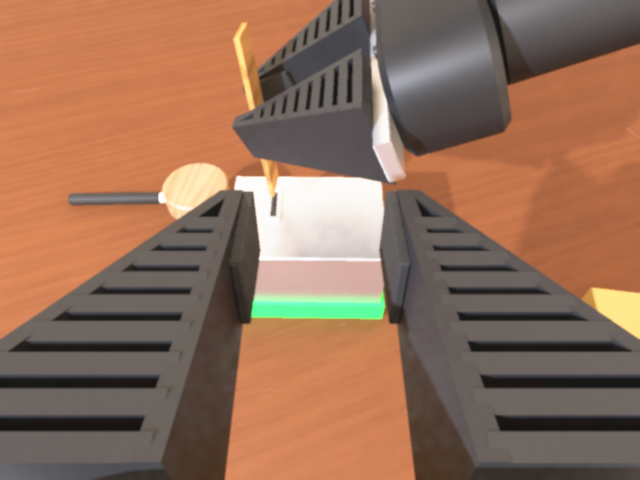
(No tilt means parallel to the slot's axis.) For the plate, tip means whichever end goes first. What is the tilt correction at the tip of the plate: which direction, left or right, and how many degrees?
Left, 5°

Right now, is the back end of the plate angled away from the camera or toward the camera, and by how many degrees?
Away from the camera, 10 degrees

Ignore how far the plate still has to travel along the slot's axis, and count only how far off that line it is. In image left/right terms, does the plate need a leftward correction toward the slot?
Yes

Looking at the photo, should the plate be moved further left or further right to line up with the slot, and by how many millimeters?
Further left, 1.2 mm
